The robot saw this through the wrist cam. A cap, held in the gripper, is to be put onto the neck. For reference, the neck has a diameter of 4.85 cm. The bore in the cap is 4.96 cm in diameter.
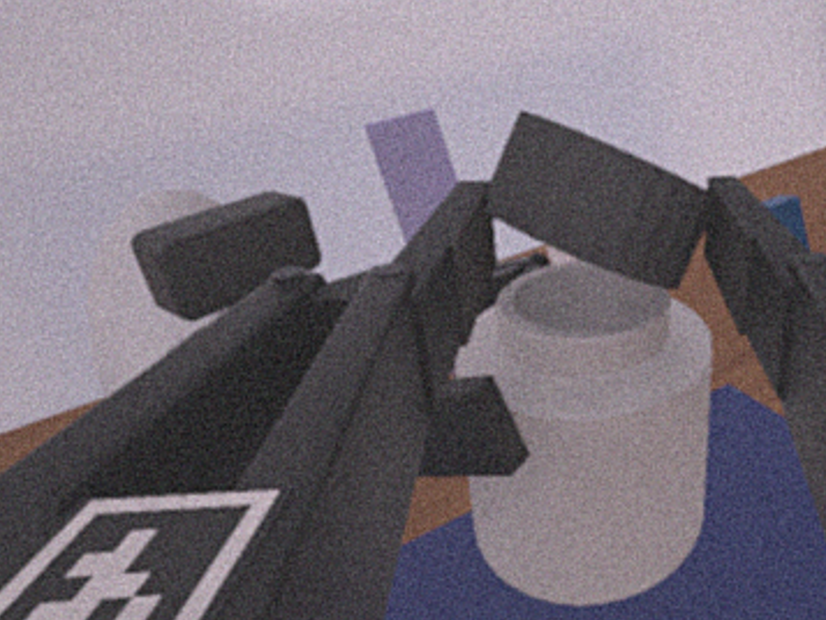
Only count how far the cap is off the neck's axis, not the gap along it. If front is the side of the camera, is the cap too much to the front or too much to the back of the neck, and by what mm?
Too much to the front, 6.6 mm.

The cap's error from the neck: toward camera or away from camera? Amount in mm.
Toward camera, 6.6 mm.

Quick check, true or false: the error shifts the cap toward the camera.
True

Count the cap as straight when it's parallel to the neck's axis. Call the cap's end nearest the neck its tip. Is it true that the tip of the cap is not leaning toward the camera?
No

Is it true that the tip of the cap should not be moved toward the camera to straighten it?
Yes

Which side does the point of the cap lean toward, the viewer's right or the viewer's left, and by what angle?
The viewer's left, 25°

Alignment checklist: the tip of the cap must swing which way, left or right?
right

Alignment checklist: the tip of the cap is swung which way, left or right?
left
